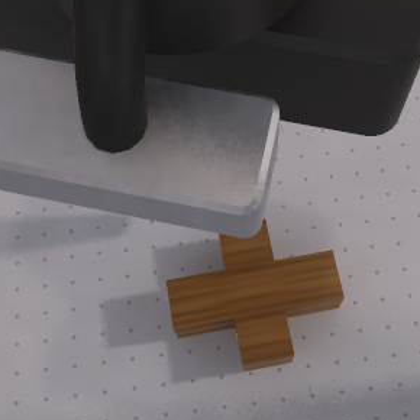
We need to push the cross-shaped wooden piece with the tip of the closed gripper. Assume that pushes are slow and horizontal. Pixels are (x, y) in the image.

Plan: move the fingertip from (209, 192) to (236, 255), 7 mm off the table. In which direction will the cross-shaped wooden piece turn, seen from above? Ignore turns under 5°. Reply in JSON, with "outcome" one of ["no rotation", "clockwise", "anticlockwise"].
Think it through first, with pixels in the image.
In the image, it goes mostly down.
The center of mass is at (254, 294).
The push's line passes through the center of mass.
Pushing down, through the center of mass, slides it with almost no turn.
Answer: {"outcome": "no rotation"}
